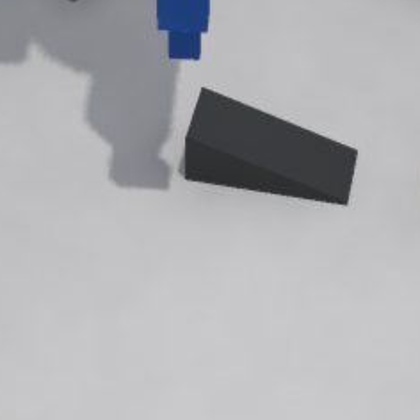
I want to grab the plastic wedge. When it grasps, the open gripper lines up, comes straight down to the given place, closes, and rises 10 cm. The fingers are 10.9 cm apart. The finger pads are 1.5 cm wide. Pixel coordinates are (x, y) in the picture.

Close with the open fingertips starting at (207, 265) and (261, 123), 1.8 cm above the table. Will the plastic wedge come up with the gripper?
No
